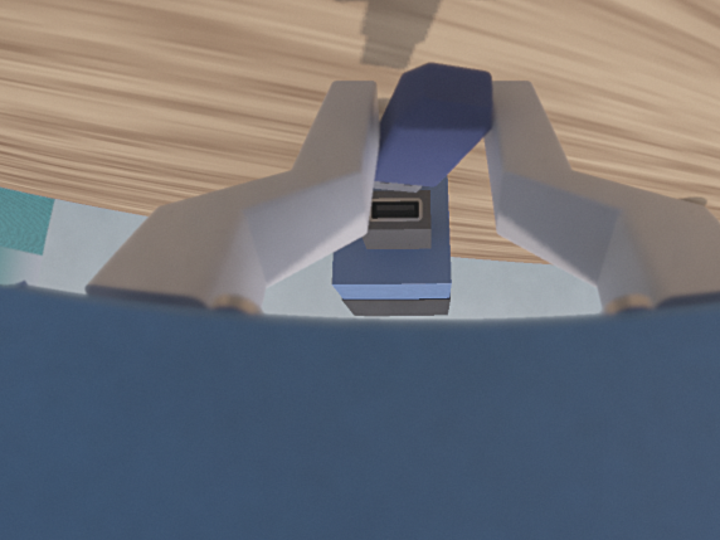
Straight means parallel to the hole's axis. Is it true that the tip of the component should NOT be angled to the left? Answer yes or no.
yes

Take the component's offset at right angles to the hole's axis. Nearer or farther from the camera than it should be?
farther

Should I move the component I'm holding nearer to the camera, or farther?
I should move it nearer.

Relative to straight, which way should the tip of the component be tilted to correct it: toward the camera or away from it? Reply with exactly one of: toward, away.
toward

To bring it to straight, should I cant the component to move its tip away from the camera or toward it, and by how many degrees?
Tip toward the camera, 9°

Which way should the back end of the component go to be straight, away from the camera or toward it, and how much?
Away from the camera, 9 degrees.
